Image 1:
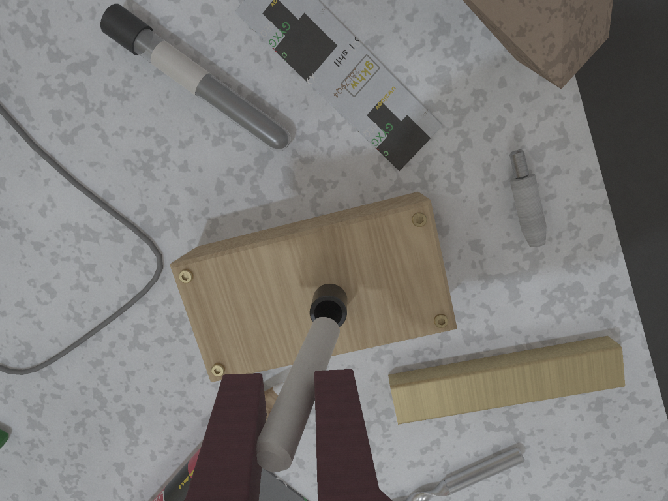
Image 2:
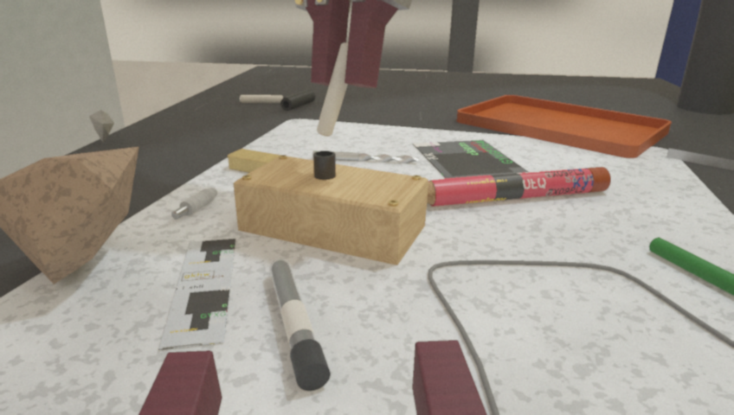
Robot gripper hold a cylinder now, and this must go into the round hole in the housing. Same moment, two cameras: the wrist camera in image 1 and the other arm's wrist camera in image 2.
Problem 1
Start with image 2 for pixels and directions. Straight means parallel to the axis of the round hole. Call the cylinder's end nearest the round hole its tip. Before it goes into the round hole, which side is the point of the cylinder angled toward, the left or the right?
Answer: It's angled toward the left.

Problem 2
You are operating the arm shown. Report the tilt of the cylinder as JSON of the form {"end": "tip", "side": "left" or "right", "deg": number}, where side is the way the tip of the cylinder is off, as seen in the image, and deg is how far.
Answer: {"end": "tip", "side": "left", "deg": 18}

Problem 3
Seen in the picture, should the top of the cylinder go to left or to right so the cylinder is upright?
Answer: left

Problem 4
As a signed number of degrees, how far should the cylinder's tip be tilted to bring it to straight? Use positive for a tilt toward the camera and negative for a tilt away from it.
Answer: -2°
